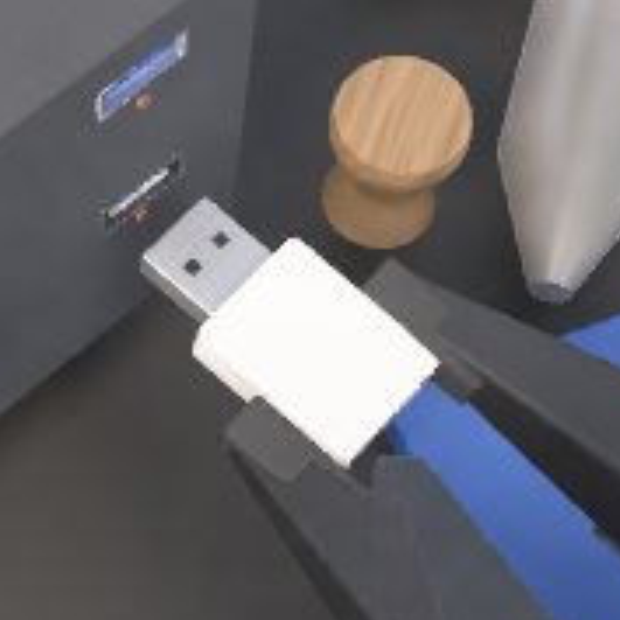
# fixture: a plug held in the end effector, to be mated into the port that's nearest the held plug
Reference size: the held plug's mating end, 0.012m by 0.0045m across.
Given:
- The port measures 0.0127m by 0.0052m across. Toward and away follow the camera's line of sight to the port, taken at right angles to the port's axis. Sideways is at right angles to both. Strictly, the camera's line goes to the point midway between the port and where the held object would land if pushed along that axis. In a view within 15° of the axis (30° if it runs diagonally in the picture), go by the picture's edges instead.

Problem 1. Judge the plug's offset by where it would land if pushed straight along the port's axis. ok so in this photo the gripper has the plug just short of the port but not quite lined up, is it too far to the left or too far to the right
too far to the left

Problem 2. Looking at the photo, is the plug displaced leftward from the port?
Yes

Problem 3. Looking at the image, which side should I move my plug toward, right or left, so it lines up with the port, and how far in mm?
Right, 0.7 mm

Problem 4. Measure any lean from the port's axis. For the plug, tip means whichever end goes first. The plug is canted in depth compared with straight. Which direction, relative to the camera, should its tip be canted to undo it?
Away from the camera

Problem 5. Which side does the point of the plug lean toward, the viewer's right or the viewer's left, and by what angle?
The viewer's left, 5°

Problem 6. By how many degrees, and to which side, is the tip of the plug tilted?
5° to the left

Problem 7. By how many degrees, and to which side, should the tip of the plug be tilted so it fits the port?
5° to the right
